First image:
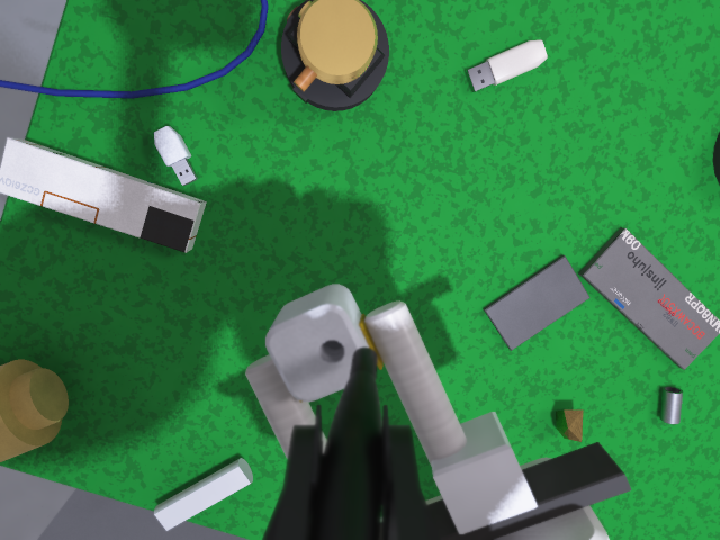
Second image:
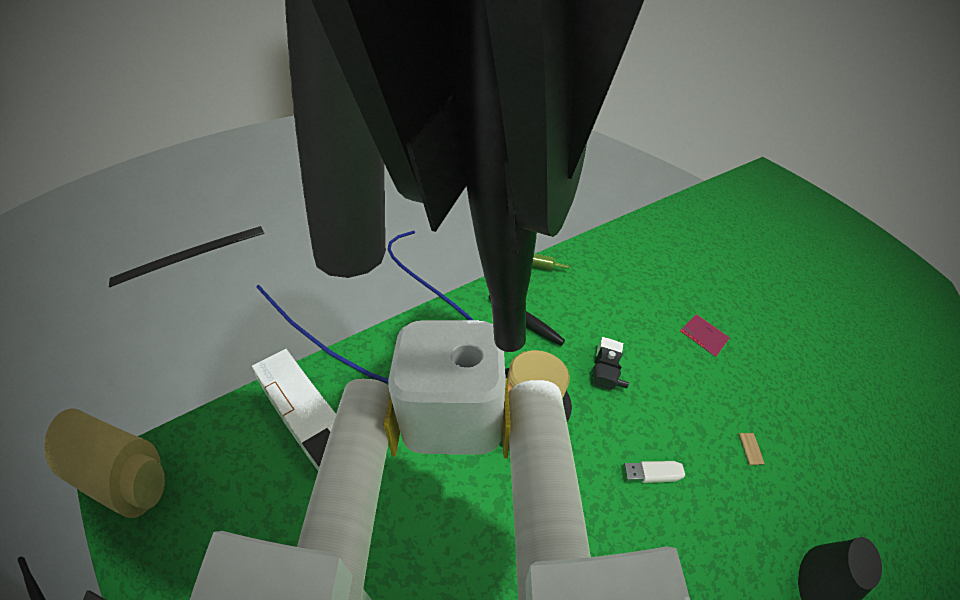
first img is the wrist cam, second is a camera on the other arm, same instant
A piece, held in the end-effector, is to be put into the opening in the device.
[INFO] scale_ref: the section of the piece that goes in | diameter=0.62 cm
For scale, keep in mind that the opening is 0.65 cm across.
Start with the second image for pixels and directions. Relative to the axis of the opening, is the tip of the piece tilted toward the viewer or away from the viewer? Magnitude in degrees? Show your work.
If it were straight, the piece would be seen about 46° from end-on
It's seen about 41° from end-on
Its back end leans 46 - 41 = 5° toward the viewer, so its tip points away from the viewer
=> away, 5 degrees
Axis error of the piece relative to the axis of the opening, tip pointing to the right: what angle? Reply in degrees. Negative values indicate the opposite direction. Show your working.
Tip at (510, 340)
30 mm back along its center line: (504, 205)
If it were straight, that would be at (518, 198)
The difference has a component of 14.6 px to the left
At about 6.64 px/mm, that's 14.6 / 6.64 = 2.2 mm
Its back end leans asin(2.2 / 30) = 4° that way, so its tip points to the right
=> 4
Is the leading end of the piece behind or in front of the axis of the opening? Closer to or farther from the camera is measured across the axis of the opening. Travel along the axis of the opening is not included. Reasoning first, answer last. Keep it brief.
The second image: tip at (510, 340), opening at (467, 355)
The first image: tip at (365, 357), opening at (332, 351)
Let g be the gap along the axis, d the offset away from the second image's camera, and s the offset to the right in the second image
s ≈ 8.7 mm
In the second image it looks 2.6 mm out along the axis: 0.69 g + 0.72 d - 0.05 s = 2.6
In the first image it looks -0.3 mm out along the axis: 0.4 g - 0.75 d - 0.53 s = -0.3
Solving: g = 6.7 mm, d = -2.2 mm
=> in front
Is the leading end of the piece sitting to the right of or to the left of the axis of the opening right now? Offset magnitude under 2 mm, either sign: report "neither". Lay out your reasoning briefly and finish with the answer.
Tip at (510, 340), opening at (467, 355)
Gap along the axis ≈ 6.7 mm
Pushed straight in, it lands at (508, 363)
Its miss has a component of 41.7 px to the right
Scale that way ≈ 4.8 px/mm
Offset = 41.7 / 4.8 = 8.7 mm
=> right
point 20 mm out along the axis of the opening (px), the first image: (324, 386)
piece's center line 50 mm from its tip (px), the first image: (346, 514)
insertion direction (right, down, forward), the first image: [0.03, -0.24, 0.97]
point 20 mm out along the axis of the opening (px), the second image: (464, 277)
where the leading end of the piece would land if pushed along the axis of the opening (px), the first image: (365, 347)
